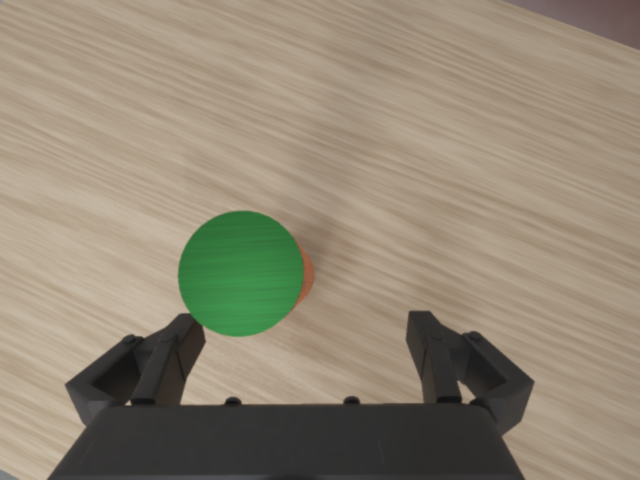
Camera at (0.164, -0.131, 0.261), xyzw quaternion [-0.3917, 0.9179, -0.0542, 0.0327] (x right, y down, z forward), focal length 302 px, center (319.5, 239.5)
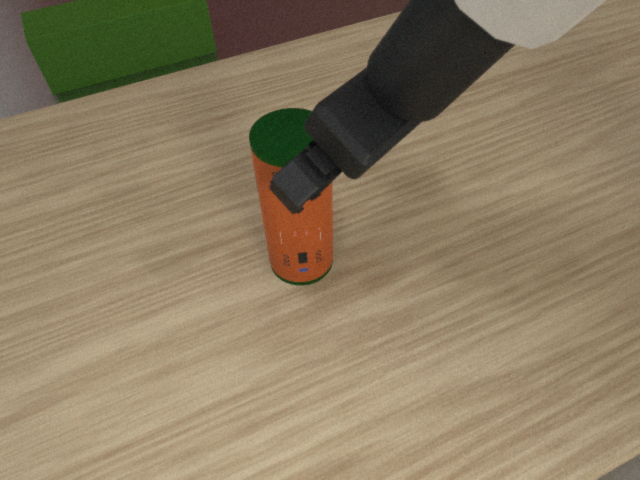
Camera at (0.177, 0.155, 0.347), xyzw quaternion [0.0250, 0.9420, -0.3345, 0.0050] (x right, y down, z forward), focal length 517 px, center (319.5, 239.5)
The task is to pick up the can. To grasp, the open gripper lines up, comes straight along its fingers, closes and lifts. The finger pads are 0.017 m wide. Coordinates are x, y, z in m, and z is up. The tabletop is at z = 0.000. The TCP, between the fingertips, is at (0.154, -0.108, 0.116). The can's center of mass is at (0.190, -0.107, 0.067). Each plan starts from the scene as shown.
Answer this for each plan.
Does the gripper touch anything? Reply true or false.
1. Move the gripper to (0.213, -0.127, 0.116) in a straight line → false
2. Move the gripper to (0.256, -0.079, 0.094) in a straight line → true
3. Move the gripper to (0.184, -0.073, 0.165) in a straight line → false
